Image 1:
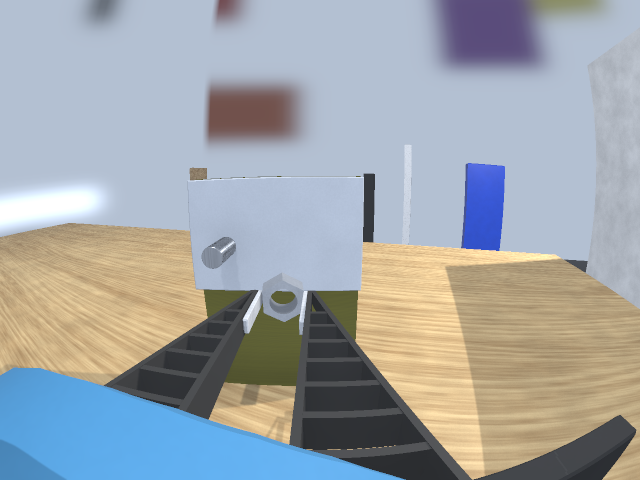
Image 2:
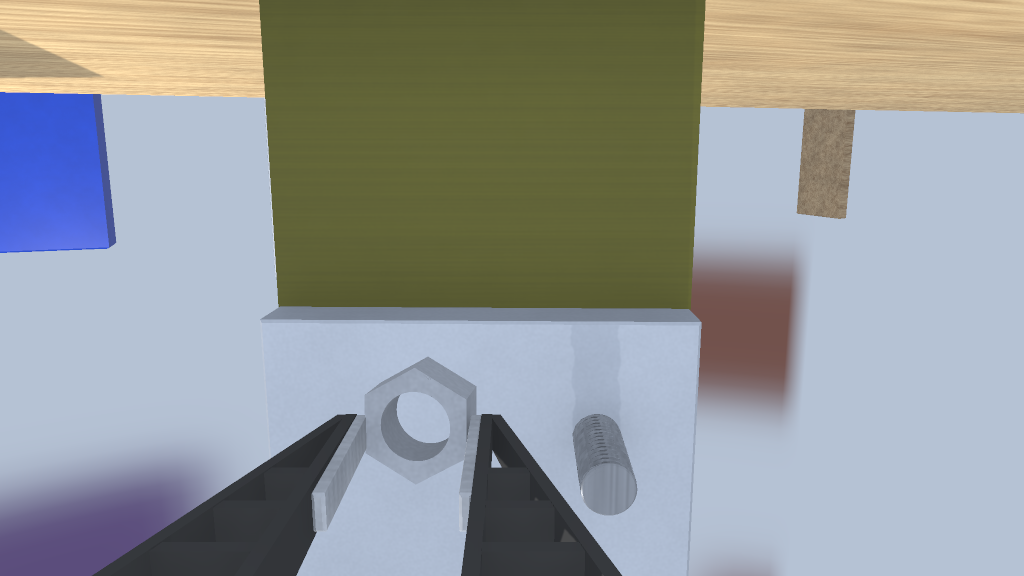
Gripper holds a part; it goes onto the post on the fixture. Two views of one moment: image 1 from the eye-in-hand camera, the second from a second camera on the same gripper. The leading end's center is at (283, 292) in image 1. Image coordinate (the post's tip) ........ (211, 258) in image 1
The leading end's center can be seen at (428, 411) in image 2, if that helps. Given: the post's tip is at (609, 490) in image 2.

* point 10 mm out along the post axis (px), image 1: (203, 264)
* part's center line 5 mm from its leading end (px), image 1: (283, 298)
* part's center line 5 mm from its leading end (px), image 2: (421, 420)
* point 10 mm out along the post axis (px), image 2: (616, 520)
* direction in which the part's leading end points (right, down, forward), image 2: [0.13, -0.11, 0.98]
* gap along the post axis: 1.3 mm
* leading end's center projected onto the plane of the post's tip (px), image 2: (429, 408)
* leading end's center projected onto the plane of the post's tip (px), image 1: (283, 291)

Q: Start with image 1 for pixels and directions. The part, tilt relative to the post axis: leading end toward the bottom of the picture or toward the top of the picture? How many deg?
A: 4.4° up

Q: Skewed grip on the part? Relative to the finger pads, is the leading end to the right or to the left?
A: left

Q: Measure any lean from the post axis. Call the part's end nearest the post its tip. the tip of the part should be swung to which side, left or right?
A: right

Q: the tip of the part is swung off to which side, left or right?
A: left

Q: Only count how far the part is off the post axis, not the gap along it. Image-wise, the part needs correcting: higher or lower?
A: Higher

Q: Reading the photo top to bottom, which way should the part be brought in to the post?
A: Toward the top

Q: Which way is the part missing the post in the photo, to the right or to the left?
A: It's missing it to the right.
